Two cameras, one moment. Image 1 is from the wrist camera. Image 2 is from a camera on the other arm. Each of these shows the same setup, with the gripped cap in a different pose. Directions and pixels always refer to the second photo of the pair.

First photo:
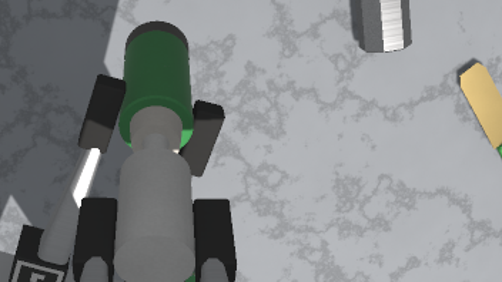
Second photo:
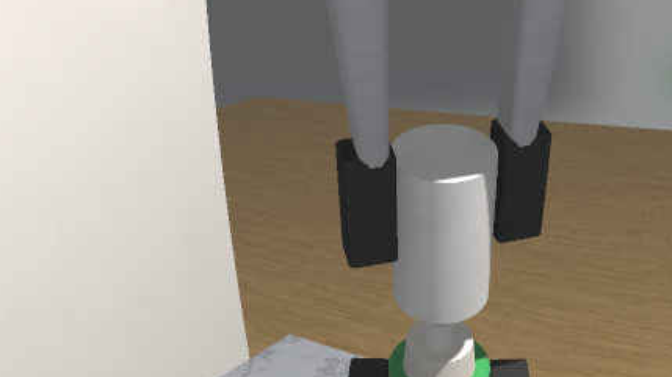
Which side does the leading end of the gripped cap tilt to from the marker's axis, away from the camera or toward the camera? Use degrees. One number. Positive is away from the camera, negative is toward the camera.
0.0
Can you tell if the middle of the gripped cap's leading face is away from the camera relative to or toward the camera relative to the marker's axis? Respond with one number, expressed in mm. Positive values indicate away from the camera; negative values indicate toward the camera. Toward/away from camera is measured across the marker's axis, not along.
0
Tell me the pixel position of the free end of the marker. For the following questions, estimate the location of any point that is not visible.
[440, 320]
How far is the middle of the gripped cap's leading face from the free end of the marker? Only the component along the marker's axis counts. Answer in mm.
8 mm

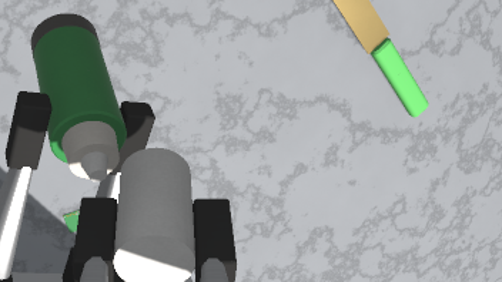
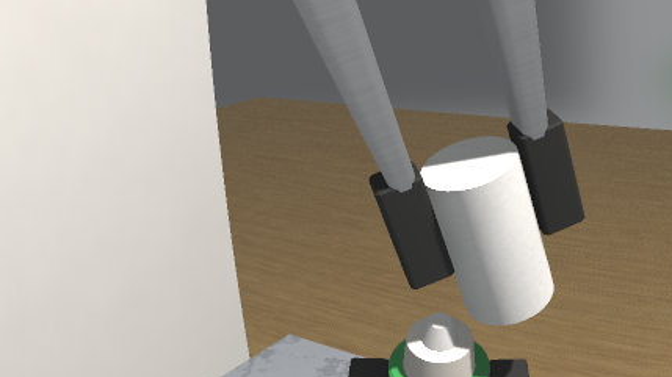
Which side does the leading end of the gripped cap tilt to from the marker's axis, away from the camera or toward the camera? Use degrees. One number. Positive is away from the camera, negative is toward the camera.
-3.1
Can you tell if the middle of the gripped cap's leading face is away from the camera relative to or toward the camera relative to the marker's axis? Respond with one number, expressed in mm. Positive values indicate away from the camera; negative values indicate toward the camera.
5
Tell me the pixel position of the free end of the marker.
[440, 320]
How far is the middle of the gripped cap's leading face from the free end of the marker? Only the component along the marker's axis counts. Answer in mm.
3 mm
